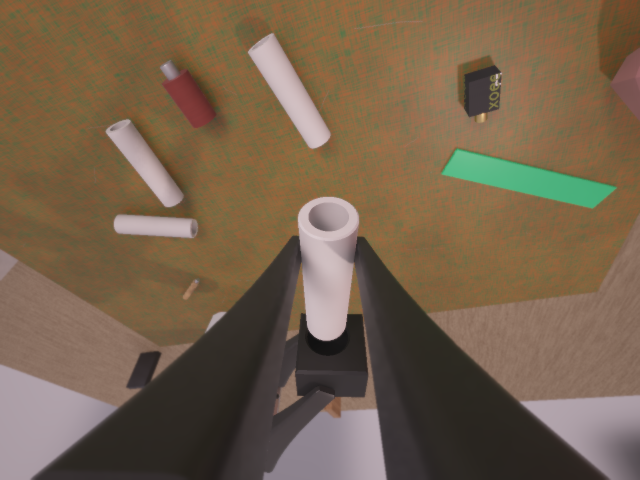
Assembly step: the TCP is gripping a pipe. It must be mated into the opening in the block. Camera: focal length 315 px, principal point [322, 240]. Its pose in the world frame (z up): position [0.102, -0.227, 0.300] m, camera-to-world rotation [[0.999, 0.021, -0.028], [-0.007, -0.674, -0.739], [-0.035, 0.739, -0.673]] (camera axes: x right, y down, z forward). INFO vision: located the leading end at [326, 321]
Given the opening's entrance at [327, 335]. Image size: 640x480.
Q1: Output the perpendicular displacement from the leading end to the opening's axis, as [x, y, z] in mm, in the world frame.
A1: [0.9, 0.3, 1.8]
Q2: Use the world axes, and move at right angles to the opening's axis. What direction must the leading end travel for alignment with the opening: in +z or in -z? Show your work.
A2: Move right ≈ 0.9 mm, along [1.00, 0.00, -0.01]
Move away from the camera ≈ -1.9 mm, along [-0.01, -0.17, -0.99]
z: 0.9 × -0.01 + -1.9 × -0.99 = 1.9 mm
So: +z
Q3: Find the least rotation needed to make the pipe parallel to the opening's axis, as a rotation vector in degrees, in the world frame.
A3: [-12, 0, 0]
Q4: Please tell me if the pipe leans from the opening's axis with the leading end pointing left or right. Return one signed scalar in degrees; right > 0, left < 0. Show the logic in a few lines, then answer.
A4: Leading end at [326, 321]
50 mm back along its center line: [327, 279]
If it were straight, that would be at [327, 264]
The difference has a component of 0.5 px right
At about 1.85 px/mm, that's 0.5 / 1.85 = 0.3 mm
Its back end leans asin(0.3 / 50) = 0° that way
So: 0
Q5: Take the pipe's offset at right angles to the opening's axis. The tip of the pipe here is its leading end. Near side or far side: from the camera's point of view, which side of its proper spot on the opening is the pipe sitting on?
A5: Far side
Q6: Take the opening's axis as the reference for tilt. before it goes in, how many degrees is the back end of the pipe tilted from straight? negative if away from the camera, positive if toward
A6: +12°
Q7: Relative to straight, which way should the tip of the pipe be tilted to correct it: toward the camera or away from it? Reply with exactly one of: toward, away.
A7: toward
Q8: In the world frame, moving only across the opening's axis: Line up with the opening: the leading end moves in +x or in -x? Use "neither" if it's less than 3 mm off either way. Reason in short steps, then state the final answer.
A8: Move right ≈ 0.9 mm, along [1.00, 0.00, -0.01]
Move away from the camera ≈ -1.9 mm, along [-0.01, -0.17, -0.99]
x: 0.9 × 1.0 + -1.9 × -0.01 = 0.9 mm
So: neither
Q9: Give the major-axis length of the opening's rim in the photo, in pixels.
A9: 41
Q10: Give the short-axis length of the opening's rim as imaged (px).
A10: 35
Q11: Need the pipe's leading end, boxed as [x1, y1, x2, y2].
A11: [307, 304, 345, 340]
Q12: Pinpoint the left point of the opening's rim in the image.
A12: [307, 335]
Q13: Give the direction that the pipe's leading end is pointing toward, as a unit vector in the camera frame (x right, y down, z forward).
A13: [0.00, 0.64, 0.77]
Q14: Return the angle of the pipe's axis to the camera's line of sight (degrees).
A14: 26
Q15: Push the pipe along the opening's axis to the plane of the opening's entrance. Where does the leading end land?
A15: [326, 333]
